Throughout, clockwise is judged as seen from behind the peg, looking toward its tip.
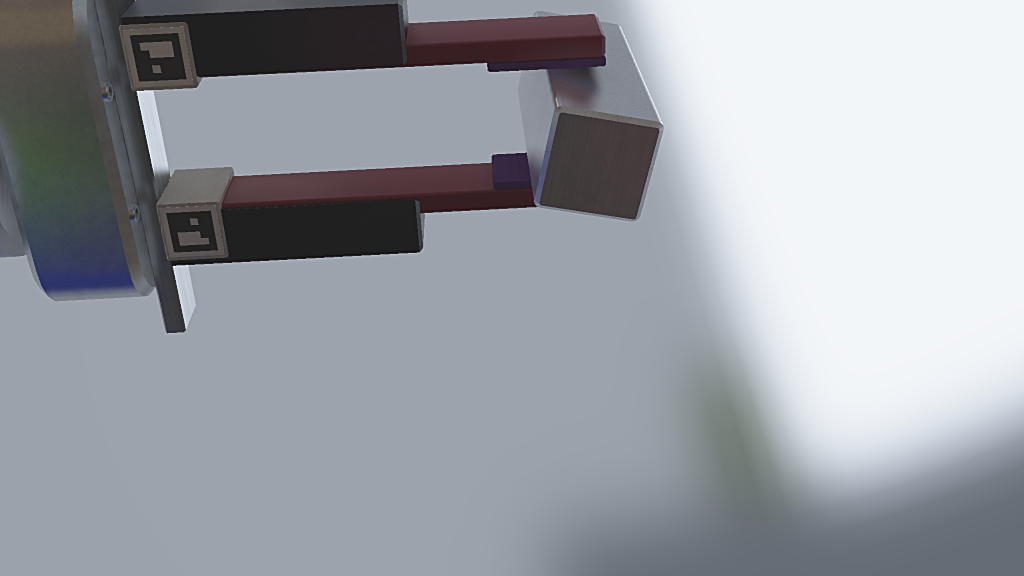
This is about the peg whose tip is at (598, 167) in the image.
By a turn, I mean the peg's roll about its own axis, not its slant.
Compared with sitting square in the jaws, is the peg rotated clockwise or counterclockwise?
counterclockwise
